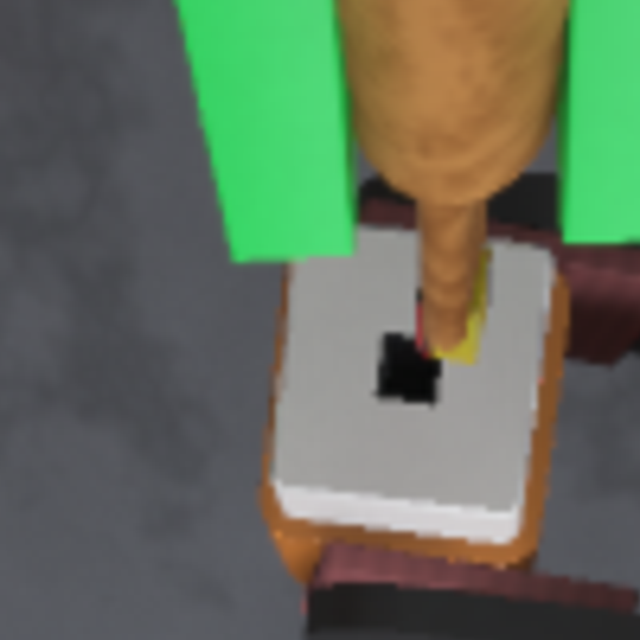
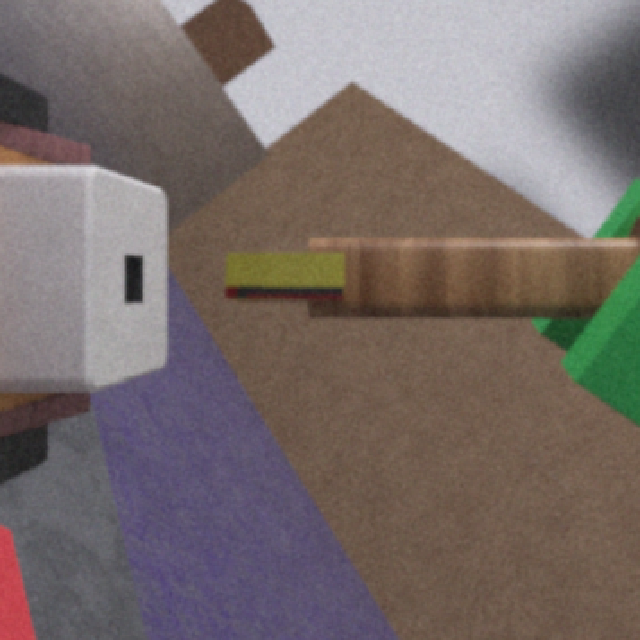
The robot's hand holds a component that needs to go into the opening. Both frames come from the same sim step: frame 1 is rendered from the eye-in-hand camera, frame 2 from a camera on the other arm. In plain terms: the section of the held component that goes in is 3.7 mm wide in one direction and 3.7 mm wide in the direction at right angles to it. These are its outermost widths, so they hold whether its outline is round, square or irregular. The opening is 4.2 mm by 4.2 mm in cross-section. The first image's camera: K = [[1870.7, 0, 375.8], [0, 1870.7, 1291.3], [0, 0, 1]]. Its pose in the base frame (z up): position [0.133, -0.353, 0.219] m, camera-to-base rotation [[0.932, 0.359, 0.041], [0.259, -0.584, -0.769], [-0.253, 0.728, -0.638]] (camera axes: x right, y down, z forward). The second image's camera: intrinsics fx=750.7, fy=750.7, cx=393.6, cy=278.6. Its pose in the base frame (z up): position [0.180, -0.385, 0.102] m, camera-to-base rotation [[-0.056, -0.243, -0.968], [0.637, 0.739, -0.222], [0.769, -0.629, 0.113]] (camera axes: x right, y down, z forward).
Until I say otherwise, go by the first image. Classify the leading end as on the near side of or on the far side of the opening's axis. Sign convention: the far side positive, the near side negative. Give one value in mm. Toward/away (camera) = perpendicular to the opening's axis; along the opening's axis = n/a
-1
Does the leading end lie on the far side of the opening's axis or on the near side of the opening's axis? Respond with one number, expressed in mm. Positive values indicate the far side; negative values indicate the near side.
-1
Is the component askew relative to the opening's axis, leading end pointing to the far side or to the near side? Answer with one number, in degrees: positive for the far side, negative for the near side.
0
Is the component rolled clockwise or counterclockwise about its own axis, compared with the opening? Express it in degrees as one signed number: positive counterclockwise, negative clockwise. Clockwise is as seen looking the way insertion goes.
-6
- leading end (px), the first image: (453, 329)
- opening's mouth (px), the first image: (409, 368)
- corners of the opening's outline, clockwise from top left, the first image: (382, 331), (444, 339), (436, 405), (375, 398)
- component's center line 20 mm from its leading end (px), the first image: (453, 202)
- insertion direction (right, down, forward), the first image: [0.05, -0.17, 0.98]
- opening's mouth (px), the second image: (134, 279)
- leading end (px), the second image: (231, 278)
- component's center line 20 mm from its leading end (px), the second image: (473, 278)
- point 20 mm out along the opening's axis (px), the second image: (362, 279)
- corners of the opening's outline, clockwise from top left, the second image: (124, 254), (143, 255), (143, 302), (124, 304)
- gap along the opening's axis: 9 mm
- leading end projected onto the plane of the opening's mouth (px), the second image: (120, 278)
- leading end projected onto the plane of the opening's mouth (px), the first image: (454, 375)
